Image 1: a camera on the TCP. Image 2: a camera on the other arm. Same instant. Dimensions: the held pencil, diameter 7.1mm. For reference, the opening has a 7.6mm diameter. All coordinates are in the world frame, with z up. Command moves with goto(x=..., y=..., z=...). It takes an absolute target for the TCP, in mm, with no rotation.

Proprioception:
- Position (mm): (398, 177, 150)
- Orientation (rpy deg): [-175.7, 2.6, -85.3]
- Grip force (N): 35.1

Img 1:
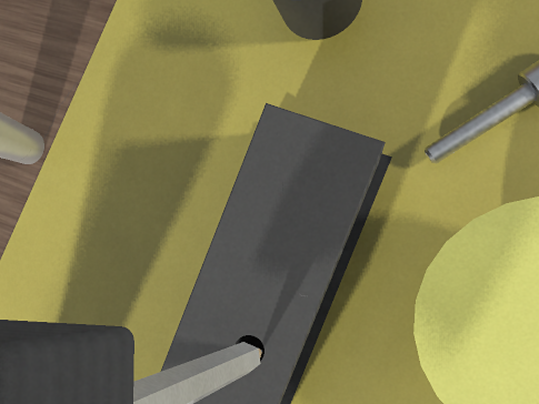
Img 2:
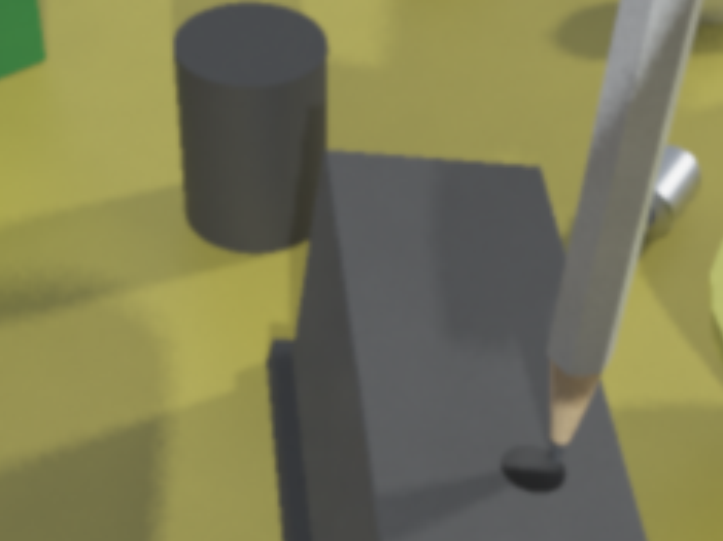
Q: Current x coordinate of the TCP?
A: 398 mm
